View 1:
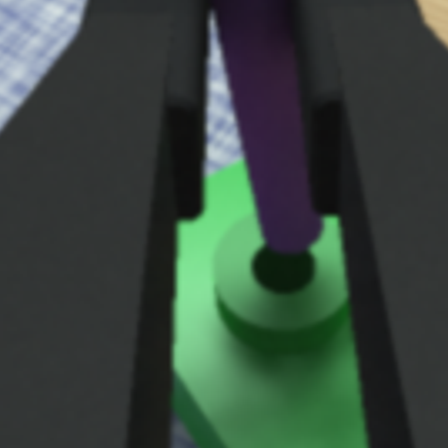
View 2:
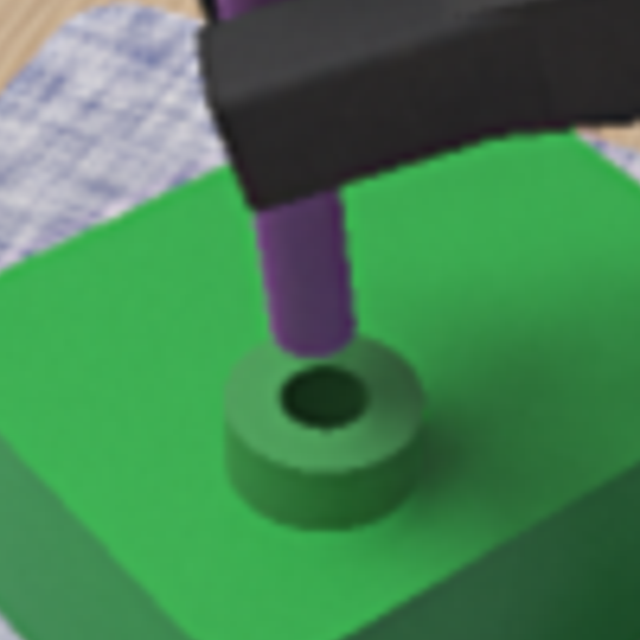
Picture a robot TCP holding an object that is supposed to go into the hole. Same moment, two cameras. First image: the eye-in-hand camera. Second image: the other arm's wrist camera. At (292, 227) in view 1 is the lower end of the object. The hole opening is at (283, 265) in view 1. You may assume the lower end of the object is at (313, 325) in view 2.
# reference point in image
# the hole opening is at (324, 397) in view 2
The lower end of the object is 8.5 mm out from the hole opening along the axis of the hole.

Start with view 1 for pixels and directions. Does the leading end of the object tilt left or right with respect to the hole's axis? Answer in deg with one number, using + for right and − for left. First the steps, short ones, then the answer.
Leading end at (292, 227)
30 mm back along its center line: (260, 57)
If it were straight, that would be at (293, 78)
The difference has a component of 33.8 px left
At about 9.55 px/mm, that's 33.8 / 9.55 = 3.5 mm
Its back end leans asin(3.5 / 30) = 7° that way, so its leading end points right
Answer: 7
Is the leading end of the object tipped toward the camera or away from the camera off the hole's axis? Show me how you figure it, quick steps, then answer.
If it were straight, the object would be seen about 31° from end-on
It's seen about 38° from end-on
Its back end leans 38 - 31 = 7° away from the camera, so its leading end points toward the camera
Answer: toward
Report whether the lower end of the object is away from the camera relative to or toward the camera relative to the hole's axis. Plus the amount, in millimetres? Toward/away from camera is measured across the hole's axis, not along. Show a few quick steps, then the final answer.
View 1: leading end at (292, 227), hole at (283, 265)
View 2: leading end at (313, 325), hole at (324, 397)
Let g be the gap along the axis, d the offset away from view 1's camera, and s the offset to the right in view 1
s ≈ 1.1 mm
In view 1 it looks 5.0 mm out along the axis: 0.48 g + 0.88 d - 0.01 s = 5.0
In view 2 it looks 6.7 mm out along the axis: 0.71 g - 0.07 d + 0.7 s = 6.7
Solving: g = 8.5 mm, d = 1.1 mm
Answer: away, 1.1 mm
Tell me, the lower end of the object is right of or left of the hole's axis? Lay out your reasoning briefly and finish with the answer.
Leading end at (292, 227), hole at (283, 265)
Gap along the axis ≈ 8.5 mm
Pushed straight in, it lands at (291, 259)
Its miss has a component of 8.1 px right
Scale that way ≈ 7.5 px/mm
Offset = 8.1 / 7.5 = 1.1 mm
Answer: right
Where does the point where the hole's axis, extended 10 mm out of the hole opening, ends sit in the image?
(283, 228)
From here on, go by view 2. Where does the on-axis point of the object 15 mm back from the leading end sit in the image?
(299, 218)
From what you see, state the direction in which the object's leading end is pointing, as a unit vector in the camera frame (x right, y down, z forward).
[0.11, 0.64, 0.76]
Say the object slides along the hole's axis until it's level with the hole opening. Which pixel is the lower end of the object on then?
(312, 390)
